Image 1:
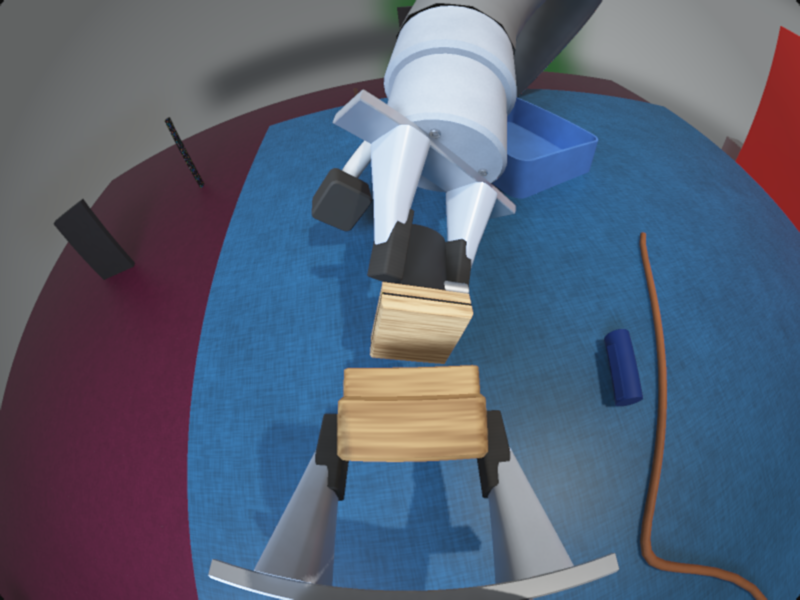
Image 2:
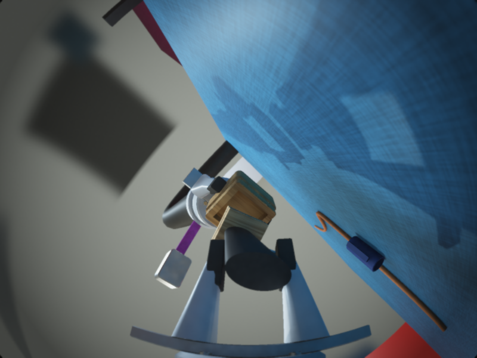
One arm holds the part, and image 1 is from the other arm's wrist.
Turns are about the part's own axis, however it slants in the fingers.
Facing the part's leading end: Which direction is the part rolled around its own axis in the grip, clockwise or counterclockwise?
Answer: Counterclockwise
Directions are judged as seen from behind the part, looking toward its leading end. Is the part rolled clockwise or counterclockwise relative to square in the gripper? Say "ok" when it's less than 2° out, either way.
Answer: Clockwise
